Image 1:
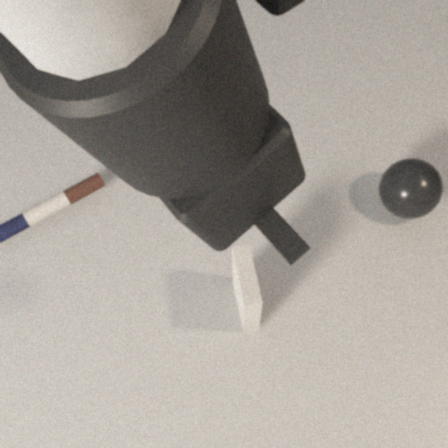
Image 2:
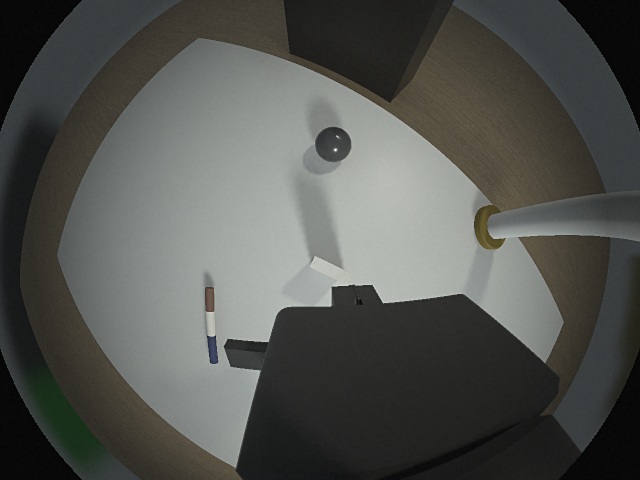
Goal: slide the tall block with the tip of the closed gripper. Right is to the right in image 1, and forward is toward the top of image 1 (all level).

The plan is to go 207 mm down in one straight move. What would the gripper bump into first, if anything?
The tall block
